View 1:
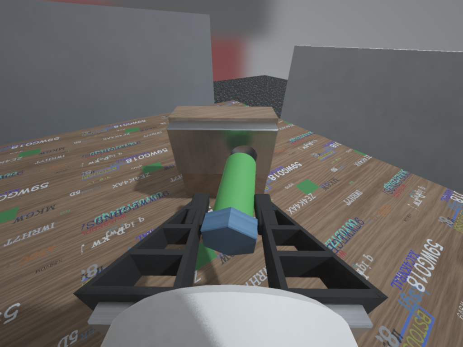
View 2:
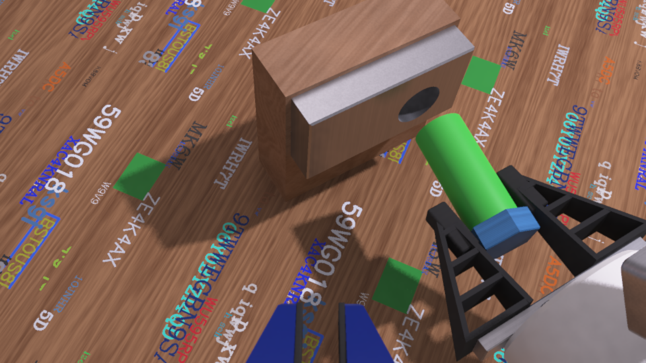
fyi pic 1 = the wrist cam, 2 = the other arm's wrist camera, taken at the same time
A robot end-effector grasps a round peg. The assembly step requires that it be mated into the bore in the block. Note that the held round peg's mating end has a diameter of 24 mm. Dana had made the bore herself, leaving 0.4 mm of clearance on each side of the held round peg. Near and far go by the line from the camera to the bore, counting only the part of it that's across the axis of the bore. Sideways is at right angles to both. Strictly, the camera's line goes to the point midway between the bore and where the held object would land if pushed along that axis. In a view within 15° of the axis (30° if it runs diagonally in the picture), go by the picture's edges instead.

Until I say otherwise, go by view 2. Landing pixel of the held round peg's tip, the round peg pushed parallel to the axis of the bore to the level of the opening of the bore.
(415, 101)

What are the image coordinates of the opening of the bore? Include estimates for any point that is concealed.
(418, 104)

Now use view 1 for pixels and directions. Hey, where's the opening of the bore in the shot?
(243, 157)

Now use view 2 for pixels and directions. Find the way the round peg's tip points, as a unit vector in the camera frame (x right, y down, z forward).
[-0.39, -0.82, 0.41]

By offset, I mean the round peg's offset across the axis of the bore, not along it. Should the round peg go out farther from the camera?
Yes

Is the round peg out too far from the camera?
No

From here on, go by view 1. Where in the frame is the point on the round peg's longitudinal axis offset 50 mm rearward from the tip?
(232, 218)

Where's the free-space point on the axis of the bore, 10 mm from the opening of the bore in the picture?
(243, 163)

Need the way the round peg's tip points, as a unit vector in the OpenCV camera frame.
[0.14, -0.65, 0.75]

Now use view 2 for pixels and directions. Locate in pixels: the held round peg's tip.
(437, 129)

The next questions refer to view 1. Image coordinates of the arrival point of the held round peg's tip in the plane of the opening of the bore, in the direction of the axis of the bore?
(239, 152)

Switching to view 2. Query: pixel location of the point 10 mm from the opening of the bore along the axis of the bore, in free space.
(430, 119)

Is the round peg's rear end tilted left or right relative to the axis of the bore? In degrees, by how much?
Left, 7°

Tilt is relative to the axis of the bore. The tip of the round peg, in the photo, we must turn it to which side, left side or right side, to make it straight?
left

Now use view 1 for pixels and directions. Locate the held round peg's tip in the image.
(240, 165)
